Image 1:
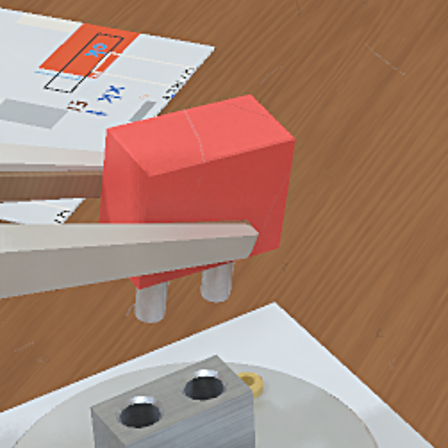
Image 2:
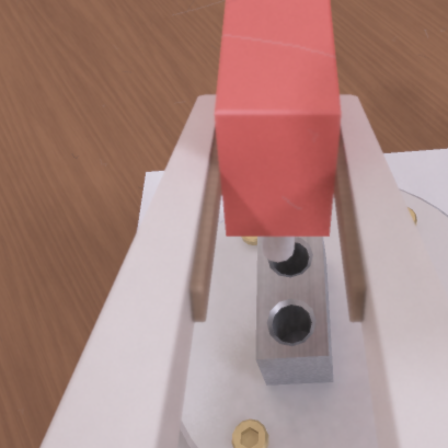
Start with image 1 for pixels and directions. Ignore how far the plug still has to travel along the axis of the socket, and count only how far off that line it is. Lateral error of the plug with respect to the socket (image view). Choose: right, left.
Right

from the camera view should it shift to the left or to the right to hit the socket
to the left

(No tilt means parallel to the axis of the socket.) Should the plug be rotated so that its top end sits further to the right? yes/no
no

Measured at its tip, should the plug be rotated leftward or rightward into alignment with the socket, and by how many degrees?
Rightward, 8°

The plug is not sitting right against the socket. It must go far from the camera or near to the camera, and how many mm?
Near to the camera, by 1.4 mm.

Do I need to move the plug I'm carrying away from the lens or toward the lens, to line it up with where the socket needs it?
I need to move it toward the lens.

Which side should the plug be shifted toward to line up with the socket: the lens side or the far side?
the lens side

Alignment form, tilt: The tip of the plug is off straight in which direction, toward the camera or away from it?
The tip is off straight by 4° away from the camera.

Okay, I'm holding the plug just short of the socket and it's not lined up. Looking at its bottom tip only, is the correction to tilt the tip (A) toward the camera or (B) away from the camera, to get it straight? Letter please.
A

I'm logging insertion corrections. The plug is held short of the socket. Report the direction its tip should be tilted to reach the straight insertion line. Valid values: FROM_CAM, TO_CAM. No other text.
TO_CAM
